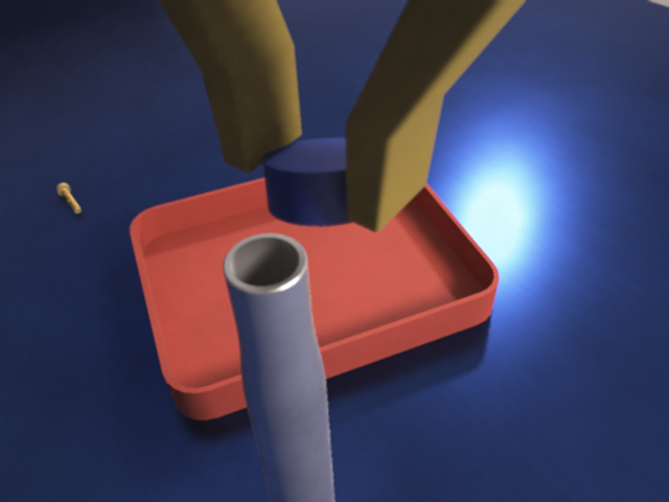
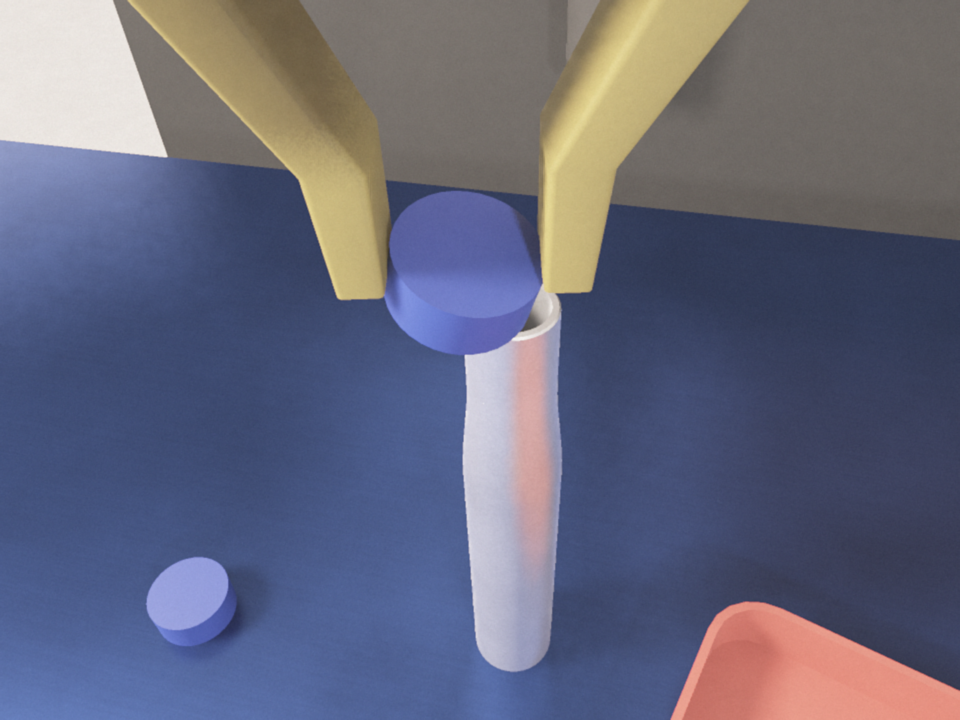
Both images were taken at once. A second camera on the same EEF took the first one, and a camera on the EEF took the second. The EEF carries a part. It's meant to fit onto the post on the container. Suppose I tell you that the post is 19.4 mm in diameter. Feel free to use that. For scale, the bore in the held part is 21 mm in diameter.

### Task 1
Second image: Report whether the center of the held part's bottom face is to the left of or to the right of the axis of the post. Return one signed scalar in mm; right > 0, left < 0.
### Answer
-9.8
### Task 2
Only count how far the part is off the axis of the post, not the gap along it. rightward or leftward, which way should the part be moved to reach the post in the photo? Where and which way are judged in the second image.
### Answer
rightward
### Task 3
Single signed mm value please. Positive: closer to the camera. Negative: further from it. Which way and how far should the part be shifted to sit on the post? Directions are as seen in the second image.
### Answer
-11.6
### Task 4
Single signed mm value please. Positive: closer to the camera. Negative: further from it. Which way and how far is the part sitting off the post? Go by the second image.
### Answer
11.6
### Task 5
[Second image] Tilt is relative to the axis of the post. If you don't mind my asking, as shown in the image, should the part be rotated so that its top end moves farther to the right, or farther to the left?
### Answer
Its top end should move 13° farther to the left.
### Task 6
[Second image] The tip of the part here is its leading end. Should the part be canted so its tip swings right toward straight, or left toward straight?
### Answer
Right
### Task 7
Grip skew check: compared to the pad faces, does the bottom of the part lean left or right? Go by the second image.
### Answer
left
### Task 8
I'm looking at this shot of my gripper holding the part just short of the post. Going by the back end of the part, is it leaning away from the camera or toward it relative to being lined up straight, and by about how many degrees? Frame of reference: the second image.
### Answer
Toward the camera, 15°
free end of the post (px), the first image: [265, 260]
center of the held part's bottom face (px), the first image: [327, 204]
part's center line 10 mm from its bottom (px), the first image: [324, 159]
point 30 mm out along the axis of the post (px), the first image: [247, 151]
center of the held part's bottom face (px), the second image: [457, 292]
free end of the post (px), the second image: [511, 305]
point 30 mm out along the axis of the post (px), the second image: [511, 169]
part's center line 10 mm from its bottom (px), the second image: [468, 256]
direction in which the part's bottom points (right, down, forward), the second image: [-0.19, 0.51, 0.84]
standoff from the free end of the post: 13.3 mm
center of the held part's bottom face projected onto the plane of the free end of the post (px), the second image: [461, 348]
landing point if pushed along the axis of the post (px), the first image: [329, 248]
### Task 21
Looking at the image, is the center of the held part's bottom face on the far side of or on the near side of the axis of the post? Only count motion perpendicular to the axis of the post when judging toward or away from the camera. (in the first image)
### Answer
far side
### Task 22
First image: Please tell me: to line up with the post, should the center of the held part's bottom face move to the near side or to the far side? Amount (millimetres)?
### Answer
near side, 1.9 mm
